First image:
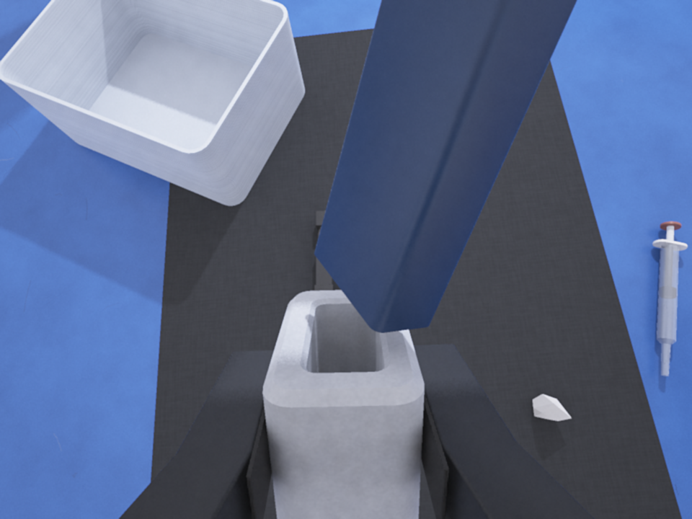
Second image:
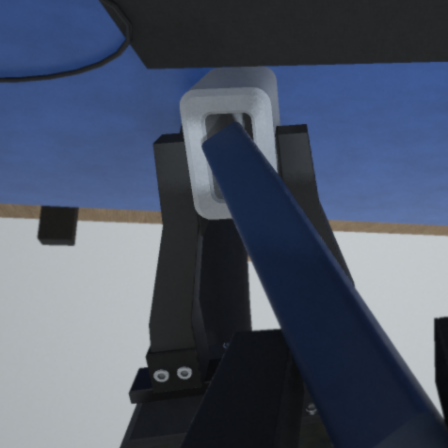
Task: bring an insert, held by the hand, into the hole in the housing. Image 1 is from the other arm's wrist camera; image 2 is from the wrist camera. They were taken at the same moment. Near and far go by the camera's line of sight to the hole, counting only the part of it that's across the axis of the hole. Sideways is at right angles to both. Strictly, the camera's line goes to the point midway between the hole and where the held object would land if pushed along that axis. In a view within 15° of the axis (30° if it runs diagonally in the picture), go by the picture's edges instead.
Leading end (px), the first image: (367, 285)
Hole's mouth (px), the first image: (345, 328)
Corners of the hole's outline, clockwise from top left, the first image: (315, 300), (375, 298), (385, 368), (304, 369)
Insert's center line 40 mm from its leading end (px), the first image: (444, 65)
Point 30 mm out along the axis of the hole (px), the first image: (340, 178)
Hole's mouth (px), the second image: (232, 158)
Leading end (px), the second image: (244, 166)
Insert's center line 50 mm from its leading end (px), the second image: (296, 256)
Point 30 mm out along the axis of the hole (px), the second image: (219, 190)
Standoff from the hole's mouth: 9 mm
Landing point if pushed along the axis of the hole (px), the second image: (247, 157)
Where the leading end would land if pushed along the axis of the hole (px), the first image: (368, 328)
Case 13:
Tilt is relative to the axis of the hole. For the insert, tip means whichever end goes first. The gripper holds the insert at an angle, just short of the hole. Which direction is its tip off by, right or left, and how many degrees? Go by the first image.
Left, 17 degrees
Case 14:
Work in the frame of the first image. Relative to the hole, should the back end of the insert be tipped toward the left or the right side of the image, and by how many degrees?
Toward the left side, 17 degrees
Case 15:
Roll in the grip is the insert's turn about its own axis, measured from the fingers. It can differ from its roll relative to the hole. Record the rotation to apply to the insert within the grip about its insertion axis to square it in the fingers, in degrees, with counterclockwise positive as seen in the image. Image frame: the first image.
-25°
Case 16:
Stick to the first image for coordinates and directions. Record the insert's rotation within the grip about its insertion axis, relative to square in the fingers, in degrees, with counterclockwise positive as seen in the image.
+25°
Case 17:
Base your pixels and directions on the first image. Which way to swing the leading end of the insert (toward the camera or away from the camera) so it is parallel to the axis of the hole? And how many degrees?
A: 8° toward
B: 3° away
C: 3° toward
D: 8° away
A
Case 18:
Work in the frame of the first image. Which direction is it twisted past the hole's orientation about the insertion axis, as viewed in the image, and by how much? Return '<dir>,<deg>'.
counterclockwise,29
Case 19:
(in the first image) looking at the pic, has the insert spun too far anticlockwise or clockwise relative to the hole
anticlockwise
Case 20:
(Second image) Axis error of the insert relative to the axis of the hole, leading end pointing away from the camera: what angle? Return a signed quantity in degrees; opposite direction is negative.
-1
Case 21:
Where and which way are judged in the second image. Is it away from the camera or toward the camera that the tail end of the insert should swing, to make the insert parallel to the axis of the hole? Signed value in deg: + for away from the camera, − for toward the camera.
-1
